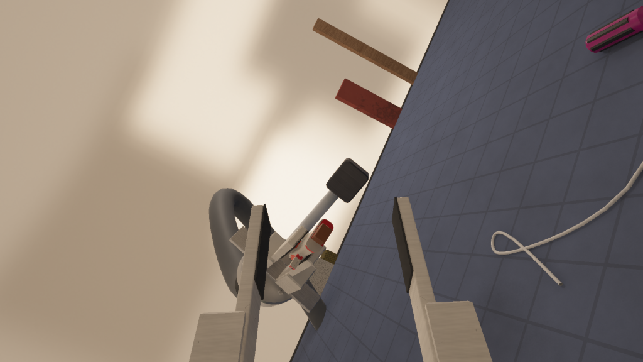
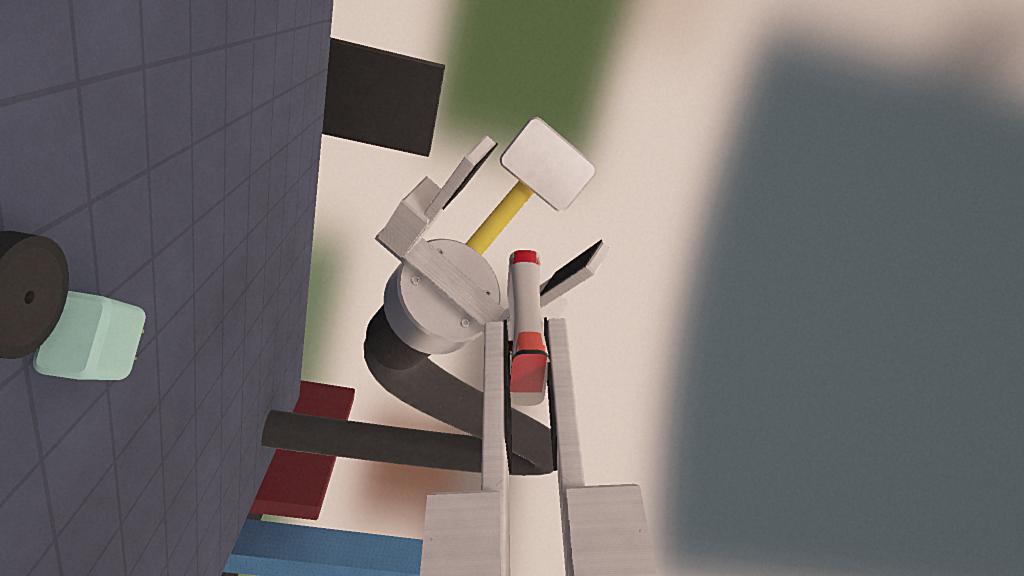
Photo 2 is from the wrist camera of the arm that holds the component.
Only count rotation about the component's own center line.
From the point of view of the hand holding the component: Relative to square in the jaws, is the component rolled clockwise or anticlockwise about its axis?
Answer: clockwise
